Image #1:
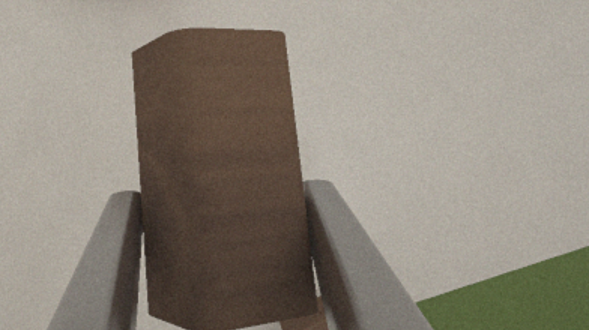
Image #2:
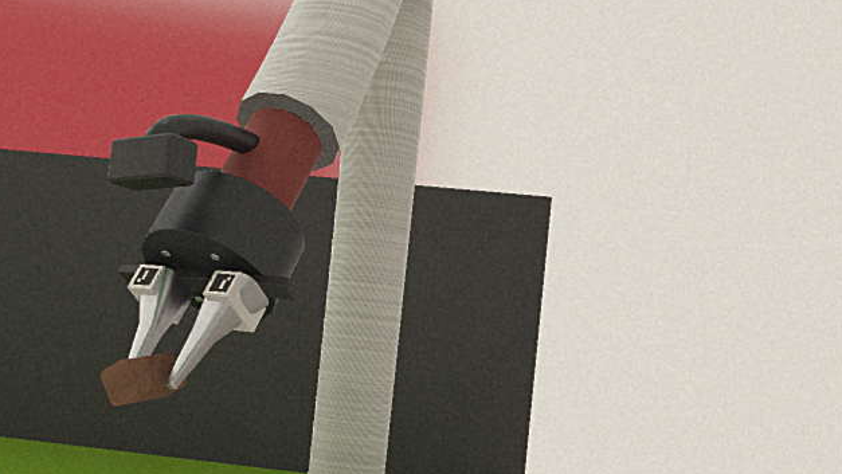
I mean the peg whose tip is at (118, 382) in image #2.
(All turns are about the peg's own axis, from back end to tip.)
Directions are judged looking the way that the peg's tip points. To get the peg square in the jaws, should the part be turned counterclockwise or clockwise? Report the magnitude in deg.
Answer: Counterclockwise, 30 degrees

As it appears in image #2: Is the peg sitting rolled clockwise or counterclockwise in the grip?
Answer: Counterclockwise

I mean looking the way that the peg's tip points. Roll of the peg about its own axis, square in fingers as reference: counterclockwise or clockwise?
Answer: Clockwise
